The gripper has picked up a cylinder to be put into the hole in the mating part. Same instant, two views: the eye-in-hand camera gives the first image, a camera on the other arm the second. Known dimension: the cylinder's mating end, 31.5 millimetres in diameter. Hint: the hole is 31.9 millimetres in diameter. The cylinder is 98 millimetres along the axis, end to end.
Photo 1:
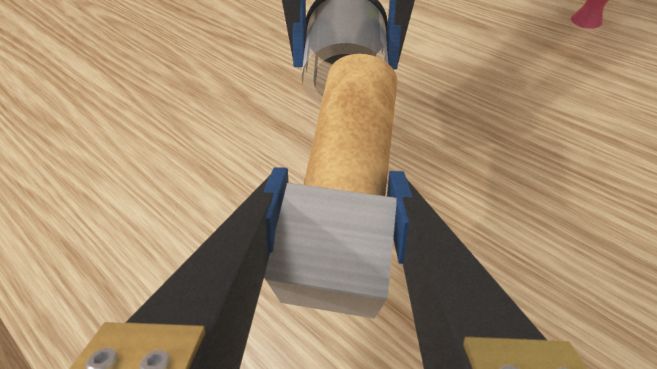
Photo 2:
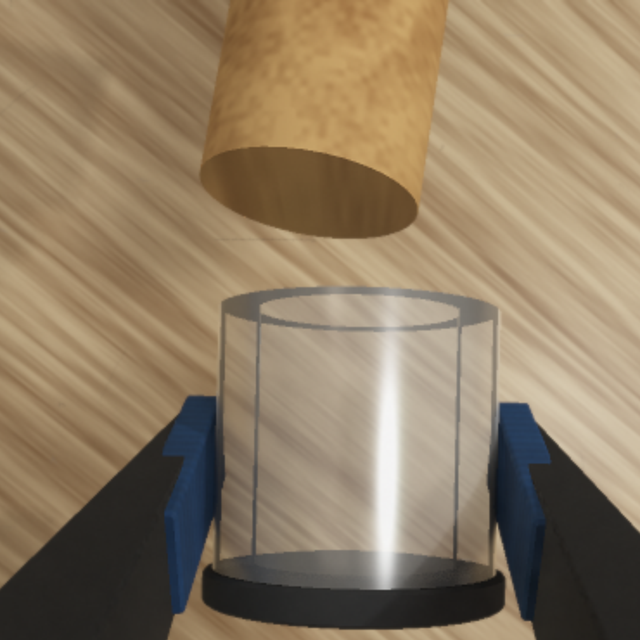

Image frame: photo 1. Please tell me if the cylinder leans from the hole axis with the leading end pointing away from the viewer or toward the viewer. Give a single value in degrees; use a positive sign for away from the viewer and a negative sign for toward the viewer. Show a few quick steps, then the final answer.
If it were straight, the cylinder would be seen about 41° from end-on
It's seen about 47° from end-on
Its rear end leans 47 - 41 = 6° away from the viewer, so its leading end points toward the viewer
Answer: -6

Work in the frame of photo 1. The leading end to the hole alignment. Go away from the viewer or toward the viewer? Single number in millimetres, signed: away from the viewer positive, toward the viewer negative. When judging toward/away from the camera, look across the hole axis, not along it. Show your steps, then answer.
Photo 1: leading end at [362, 81], hole at [345, 80]
Photo 2: leading end at [309, 198], hole at [359, 312]
Let g be the gap along the axis, d the offset away from photo 1's camera, and s the offset to the right in photo 1
s ≈ 8.2 mm
In photo 1 it looks 0.0 mm out along the axis: 0.65 g + 0.76 d - 0.02 s = 0.0
In photo 2 it looks 16.1 mm out along the axis: 0.99 g - 0.16 d + 0.01 s = 16.1
Solving: g = 14.2 mm, d = -12.0 mm
Answer: 12.0

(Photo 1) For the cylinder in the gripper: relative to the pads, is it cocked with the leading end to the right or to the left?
Right

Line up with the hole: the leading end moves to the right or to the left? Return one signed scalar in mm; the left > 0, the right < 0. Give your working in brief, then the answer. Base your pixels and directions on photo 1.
Leading end at [362, 81], hole at [345, 80]
Gap along the axis ≈ 14.3 mm
Pushed straight in, it lands at [361, 60]
Its miss has a component of 16.8 px to the right
Scale that way ≈ 2.05 px/mm
Offset = 16.8 / 2.05 = 8.2 mm
Answer: 8.2
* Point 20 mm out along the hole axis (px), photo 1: [344, 109]
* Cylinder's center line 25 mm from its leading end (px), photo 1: [354, 125]
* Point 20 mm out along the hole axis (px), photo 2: [362, 185]
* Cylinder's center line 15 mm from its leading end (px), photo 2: [325, 100]
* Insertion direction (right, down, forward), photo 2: [-0.02, 1.00, -0.02]
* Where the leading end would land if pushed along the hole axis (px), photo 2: [307, 297]
